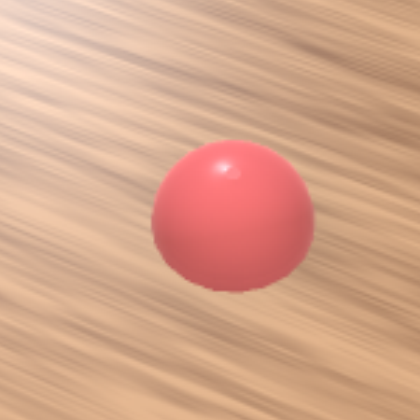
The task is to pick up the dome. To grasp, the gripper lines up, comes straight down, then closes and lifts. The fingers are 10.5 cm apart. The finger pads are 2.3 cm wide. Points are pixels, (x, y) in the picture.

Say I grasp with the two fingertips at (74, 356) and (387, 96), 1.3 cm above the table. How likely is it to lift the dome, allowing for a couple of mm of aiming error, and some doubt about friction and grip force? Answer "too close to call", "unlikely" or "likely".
unlikely
